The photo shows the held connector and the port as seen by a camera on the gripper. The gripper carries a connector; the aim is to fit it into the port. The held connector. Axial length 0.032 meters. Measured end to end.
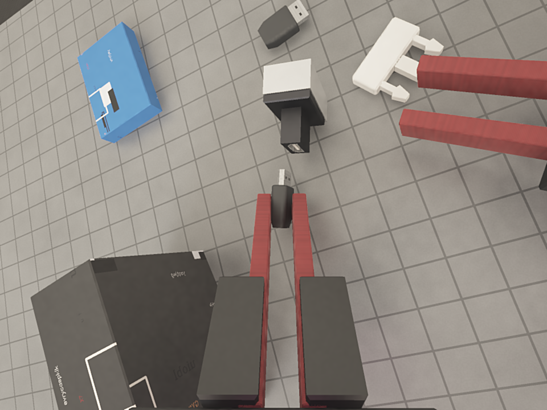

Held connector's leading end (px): [284, 171]
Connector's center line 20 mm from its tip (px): [282, 205]
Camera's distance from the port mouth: 16.6 cm
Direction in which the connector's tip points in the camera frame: [0.06, -1.00, 0.04]
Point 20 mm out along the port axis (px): [294, 184]
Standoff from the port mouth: 11 mm
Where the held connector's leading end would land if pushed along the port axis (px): [284, 152]
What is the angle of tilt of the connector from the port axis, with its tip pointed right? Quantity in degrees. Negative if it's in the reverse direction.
1.6
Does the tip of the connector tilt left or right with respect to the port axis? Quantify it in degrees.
1.6° right
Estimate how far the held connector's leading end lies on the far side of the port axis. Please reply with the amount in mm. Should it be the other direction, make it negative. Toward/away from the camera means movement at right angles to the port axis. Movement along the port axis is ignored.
10
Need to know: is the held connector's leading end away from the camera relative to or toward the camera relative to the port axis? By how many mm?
10 mm away
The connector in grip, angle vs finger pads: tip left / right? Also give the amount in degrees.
3.5° right
